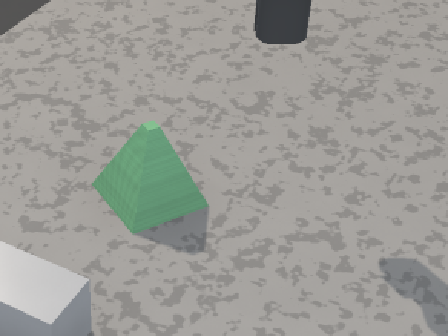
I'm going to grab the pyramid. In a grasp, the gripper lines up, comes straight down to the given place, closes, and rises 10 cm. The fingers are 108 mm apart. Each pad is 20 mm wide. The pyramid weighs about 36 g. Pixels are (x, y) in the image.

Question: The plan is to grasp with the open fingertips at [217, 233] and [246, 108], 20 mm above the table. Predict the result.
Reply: The fingers miss it, and close on air.
